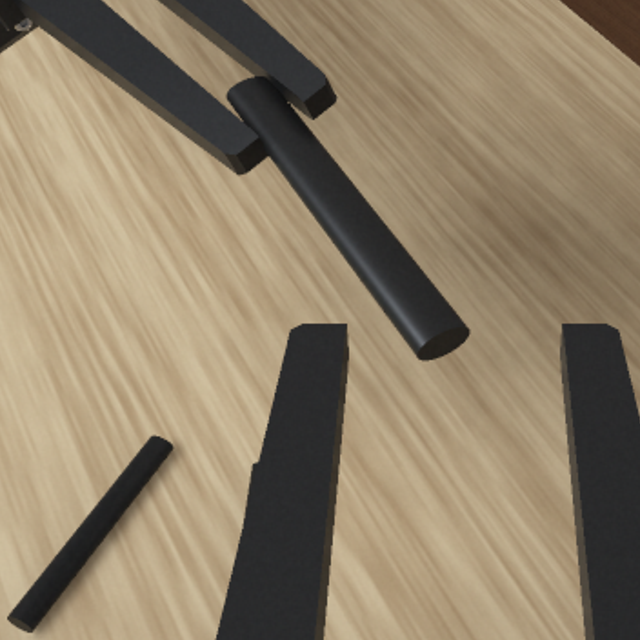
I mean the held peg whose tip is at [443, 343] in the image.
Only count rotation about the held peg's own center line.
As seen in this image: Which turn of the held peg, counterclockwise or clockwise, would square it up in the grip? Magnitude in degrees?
20° counterclockwise
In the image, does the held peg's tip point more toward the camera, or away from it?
Toward
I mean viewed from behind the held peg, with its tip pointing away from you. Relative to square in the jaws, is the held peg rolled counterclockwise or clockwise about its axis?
Counterclockwise
